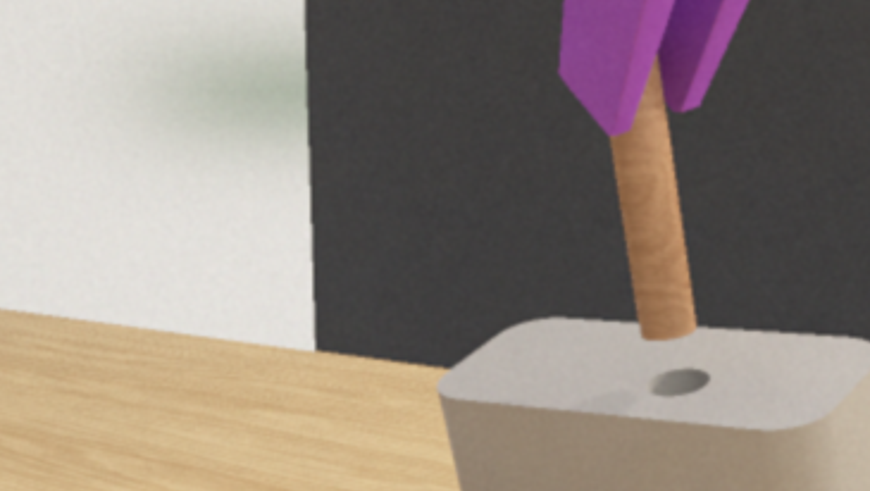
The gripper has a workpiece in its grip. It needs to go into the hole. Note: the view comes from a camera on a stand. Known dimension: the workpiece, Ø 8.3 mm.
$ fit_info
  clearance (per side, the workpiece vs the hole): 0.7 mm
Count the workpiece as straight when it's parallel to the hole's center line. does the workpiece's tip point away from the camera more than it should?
no

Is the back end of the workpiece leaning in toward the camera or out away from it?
away

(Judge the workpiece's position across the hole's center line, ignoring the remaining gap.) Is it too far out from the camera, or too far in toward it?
Too far out from the camera, 3.6 mm.

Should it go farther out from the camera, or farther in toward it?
Farther in toward the camera, 3.6 mm.

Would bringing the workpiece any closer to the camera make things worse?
No
